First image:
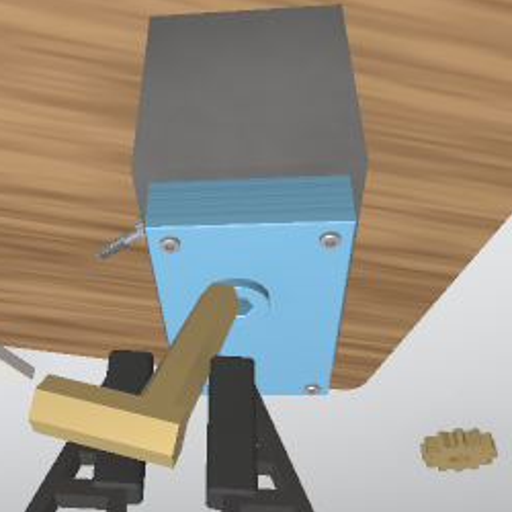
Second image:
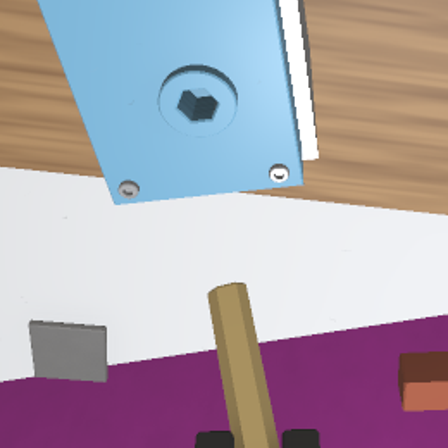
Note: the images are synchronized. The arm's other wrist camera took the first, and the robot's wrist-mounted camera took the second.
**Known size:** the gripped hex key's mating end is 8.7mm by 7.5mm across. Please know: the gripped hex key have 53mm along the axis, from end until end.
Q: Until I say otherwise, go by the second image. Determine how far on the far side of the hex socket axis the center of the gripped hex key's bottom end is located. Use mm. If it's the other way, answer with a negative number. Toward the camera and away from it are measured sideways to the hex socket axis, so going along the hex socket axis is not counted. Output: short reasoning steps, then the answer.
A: The second image: tip at (226, 286), hex socket at (197, 105)
The first image: tip at (221, 299), hex socket at (236, 308)
Let g be the gap along the axis, d the offset away from the second image's camera, and s the offset to the right in the second image
s ≈ 12.8 mm
In the second image it looks 37.4 mm out along the axis: 0.56 g + 0.82 d - 0.07 s = 37.4
In the first image it looks -1.7 mm out along the axis: 0.82 g - 0.54 d - 0.16 s = -1.7
Solving: g = 21.5 mm, d = 32.0 mm
Answer: +32.0

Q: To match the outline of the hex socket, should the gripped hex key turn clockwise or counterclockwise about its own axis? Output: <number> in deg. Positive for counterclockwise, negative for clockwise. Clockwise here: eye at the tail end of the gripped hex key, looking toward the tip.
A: +7

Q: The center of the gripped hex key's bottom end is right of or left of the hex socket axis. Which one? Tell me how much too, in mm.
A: right, 12.8 mm

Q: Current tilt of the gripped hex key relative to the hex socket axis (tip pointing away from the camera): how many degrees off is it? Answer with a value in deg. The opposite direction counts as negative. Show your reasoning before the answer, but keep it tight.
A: If it were straight, the gripped hex key would be seen about 51° from end-on
It's seen about 80° from end-on
Its tail end leans 80 - 51 = 29° away from the camera, so its tip points towards the camera
Answer: -29

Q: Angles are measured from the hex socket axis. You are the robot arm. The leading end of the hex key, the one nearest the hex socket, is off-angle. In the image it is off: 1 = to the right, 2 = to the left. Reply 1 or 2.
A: 2
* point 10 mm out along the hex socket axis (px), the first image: (236, 340)
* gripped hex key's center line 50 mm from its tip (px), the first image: (148, 436)
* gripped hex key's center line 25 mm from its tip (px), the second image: (250, 414)
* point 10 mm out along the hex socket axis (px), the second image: (190, 132)
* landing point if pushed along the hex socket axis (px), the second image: (233, 217)
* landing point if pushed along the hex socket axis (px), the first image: (222, 221)

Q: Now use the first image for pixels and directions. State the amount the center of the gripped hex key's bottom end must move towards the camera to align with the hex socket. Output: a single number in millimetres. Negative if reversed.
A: -34.2

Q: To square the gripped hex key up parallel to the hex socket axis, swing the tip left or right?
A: left

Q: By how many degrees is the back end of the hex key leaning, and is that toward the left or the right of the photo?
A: 11°, toward the left.
